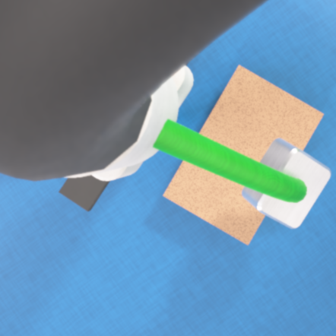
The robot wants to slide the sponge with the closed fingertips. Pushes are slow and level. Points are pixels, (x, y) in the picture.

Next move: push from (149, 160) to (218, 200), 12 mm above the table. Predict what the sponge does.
It slides, and turns counterclockwise by about 25° (seen from above).

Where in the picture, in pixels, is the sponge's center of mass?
(244, 154)
